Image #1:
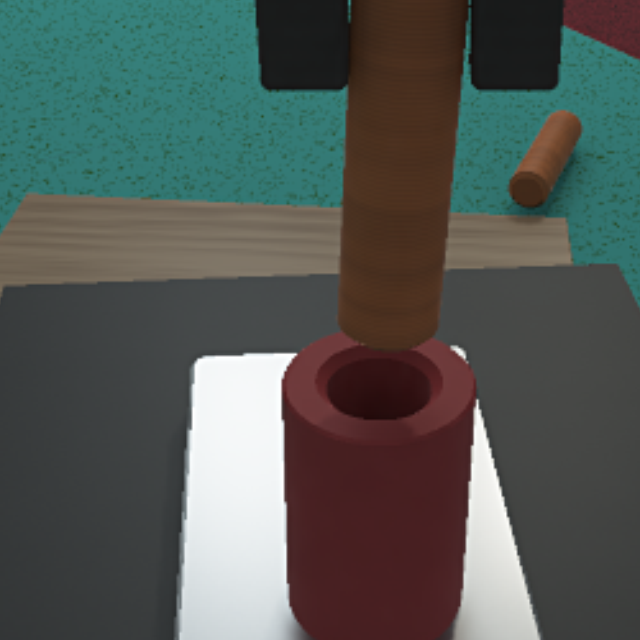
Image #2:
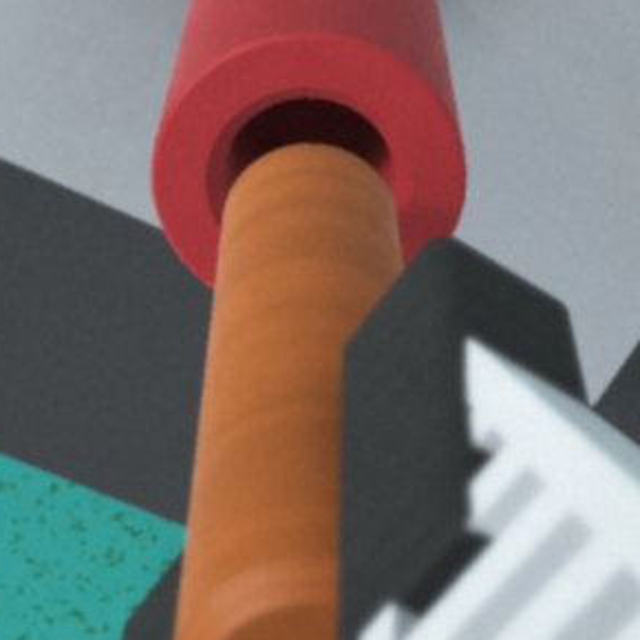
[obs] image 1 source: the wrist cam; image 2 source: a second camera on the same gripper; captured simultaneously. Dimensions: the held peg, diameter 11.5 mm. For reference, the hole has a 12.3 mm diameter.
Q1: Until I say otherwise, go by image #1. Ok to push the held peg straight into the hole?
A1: Not yet. Swing the held peg's tail end 2° left, pivoting on its tip. Move the held peg 0.8 mm left. Then guide it straight in.
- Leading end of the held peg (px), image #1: (387, 329)
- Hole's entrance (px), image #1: (379, 380)
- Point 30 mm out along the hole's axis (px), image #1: (383, 144)
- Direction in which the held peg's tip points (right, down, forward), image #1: [-0.07, 0.86, 0.51]
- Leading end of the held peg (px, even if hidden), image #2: (310, 217)
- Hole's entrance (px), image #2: (309, 184)
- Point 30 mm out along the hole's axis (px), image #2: (300, 420)
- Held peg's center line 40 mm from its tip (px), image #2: (312, 593)
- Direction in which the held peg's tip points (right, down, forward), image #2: [-0.03, -0.44, 0.90]
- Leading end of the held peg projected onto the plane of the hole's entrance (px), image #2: (311, 173)
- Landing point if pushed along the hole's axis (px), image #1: (386, 378)
